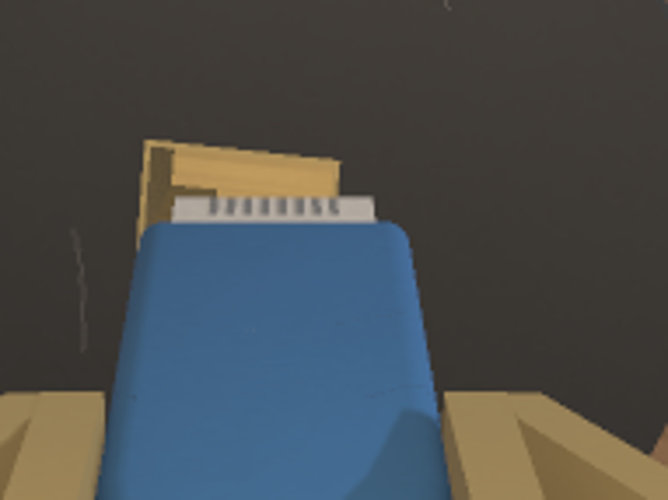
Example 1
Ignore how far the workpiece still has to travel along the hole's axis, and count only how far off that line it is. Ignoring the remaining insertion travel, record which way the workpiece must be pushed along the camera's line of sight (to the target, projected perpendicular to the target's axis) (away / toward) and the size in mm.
Away, 3 mm

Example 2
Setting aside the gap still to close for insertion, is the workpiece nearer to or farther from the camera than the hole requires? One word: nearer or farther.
nearer

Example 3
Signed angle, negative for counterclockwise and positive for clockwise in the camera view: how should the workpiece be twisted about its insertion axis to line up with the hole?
5.0°

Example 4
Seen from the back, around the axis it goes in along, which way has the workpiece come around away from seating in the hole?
Counterclockwise

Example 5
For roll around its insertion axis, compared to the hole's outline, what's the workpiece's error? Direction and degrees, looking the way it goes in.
Counterclockwise 5.0°

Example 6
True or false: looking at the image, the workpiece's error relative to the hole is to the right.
True

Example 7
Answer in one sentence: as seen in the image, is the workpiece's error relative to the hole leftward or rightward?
Its error is rightward.

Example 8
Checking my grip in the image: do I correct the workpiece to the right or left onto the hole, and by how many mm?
Left, 3 mm

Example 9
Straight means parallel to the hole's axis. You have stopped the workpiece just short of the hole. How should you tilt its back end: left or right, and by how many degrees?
Left, 4.8°

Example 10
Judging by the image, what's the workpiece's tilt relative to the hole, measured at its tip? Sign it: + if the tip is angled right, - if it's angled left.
-4.8°
